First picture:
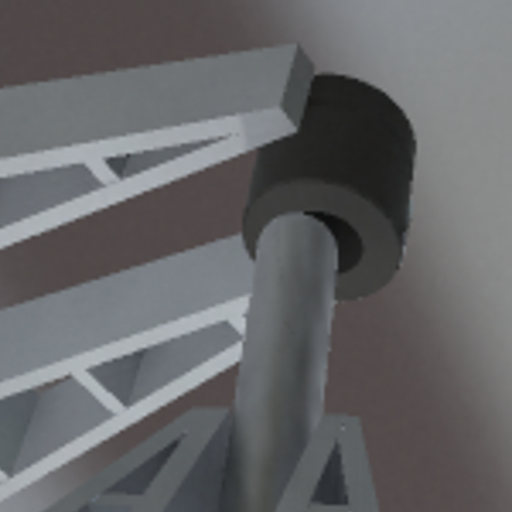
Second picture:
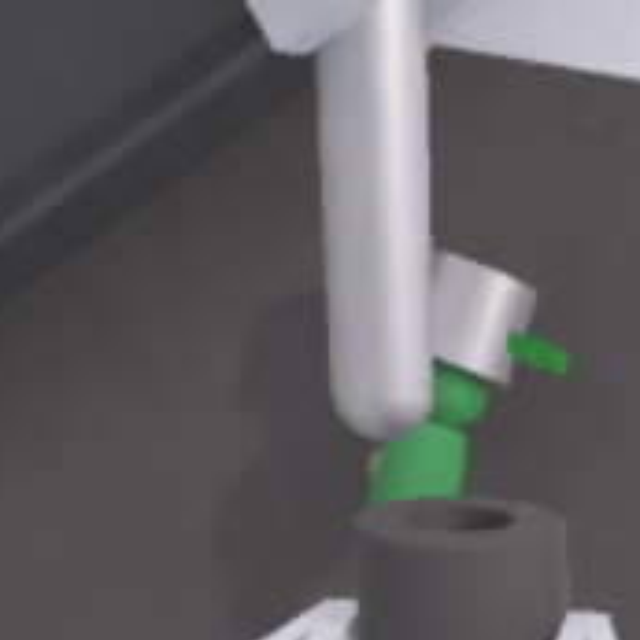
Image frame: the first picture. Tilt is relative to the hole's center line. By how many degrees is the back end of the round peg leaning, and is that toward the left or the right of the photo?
2°, toward the right.
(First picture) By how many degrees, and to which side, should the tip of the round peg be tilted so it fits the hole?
2° to the right
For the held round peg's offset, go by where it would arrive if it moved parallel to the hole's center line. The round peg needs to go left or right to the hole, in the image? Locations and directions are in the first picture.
Right
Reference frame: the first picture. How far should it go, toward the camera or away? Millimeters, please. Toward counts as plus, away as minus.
-8.1 mm
